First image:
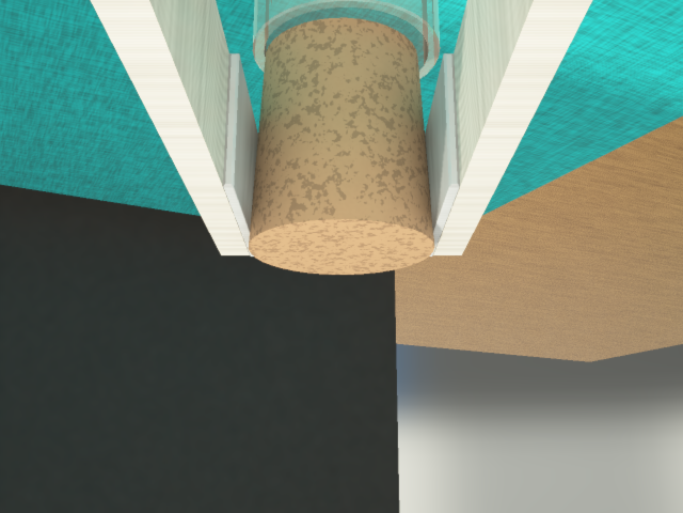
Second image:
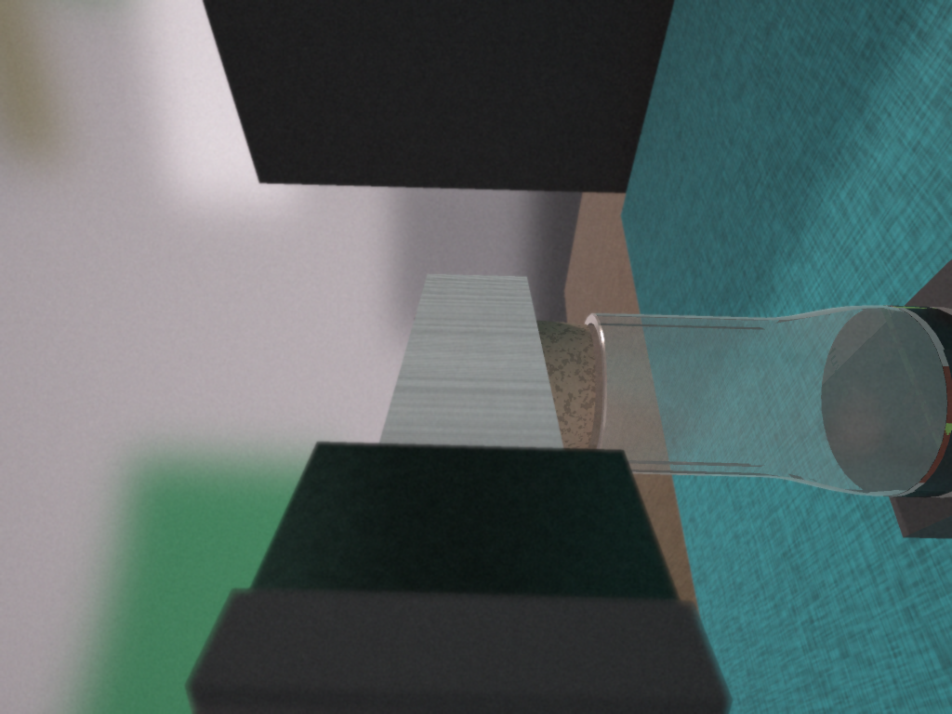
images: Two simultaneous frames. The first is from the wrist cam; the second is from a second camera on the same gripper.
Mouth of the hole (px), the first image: (346, 55)
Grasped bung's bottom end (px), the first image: (341, 61)
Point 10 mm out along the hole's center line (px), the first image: (346, 100)
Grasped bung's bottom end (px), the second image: (582, 388)
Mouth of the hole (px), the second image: (588, 392)
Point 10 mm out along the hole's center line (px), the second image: (546, 390)
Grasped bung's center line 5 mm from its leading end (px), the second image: (562, 387)
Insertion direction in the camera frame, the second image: [1.00, 0.03, 0.00]
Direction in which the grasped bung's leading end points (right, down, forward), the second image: [1.00, 0.03, 0.00]
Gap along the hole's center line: 1 mm
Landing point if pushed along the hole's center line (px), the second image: (588, 388)
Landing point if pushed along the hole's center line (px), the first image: (341, 55)

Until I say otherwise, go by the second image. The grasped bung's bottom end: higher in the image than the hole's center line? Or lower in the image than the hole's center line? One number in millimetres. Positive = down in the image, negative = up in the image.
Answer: -1
